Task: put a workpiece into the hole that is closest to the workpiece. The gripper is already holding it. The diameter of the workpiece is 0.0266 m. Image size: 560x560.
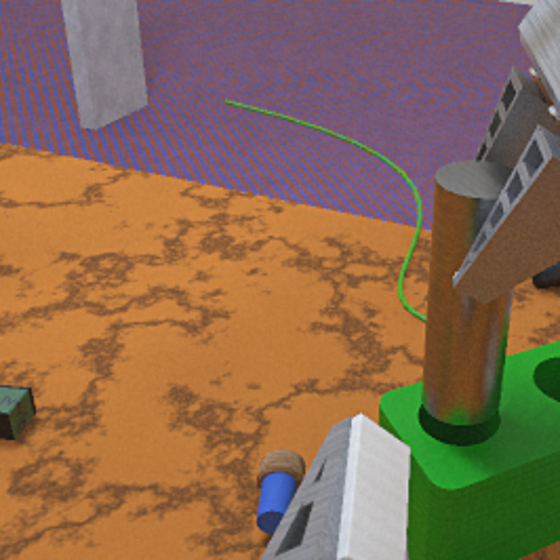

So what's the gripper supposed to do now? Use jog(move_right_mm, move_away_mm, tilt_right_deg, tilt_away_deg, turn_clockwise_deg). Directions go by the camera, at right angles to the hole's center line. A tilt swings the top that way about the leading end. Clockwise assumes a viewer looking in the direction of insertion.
jog(0.1, 0.4, 0, 0, 0)
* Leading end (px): (460, 398)
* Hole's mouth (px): (459, 416)
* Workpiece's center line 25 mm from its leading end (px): (466, 337)
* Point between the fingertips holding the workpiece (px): (464, 262)
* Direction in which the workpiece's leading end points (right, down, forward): [-0.08, 0.88, 0.46]
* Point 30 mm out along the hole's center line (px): (466, 344)
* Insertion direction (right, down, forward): [-0.08, 0.88, 0.46]
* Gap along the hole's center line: 8.3 mm
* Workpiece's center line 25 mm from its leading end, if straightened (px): (466, 337)
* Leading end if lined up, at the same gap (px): (461, 397)
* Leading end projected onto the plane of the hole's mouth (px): (459, 417)
